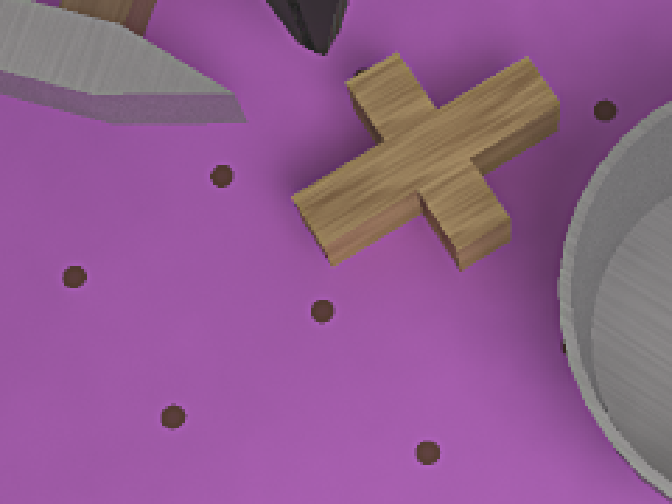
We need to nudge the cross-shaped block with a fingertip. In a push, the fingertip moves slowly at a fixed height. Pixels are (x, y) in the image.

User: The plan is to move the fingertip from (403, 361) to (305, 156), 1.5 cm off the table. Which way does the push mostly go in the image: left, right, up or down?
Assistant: up

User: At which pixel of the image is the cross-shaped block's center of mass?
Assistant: (429, 162)

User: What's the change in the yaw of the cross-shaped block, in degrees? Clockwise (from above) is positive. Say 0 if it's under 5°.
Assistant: 42
